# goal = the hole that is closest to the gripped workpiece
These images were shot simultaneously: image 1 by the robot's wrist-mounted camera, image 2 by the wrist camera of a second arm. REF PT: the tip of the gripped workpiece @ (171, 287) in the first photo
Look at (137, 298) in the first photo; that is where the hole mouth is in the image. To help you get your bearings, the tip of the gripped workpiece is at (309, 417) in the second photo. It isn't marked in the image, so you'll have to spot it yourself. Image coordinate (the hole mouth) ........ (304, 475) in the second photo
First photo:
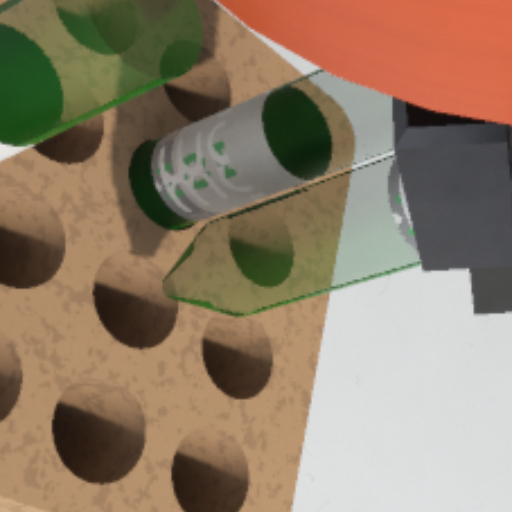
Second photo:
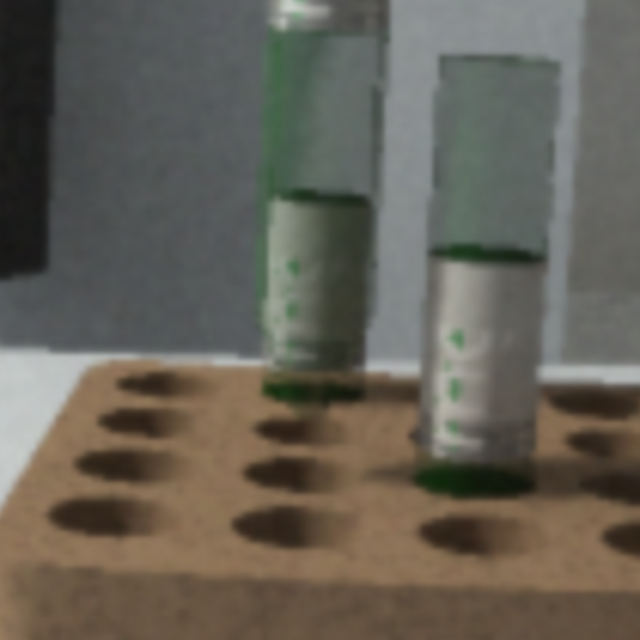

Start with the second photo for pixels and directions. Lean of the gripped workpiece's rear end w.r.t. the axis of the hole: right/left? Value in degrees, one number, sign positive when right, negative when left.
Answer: 0
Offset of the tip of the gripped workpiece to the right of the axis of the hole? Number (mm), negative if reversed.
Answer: 0
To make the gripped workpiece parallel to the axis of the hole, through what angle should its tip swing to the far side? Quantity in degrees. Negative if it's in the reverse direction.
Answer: 0
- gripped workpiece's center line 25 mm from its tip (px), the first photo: (272, 254)
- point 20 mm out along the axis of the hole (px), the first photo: (213, 274)
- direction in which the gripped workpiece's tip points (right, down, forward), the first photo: [-0.83, 0.24, 0.51]
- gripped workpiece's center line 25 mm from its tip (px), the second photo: (317, 249)
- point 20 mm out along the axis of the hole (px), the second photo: (310, 343)
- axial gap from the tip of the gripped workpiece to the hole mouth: 9 mm
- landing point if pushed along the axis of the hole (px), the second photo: (306, 475)
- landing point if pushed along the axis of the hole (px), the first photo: (139, 297)
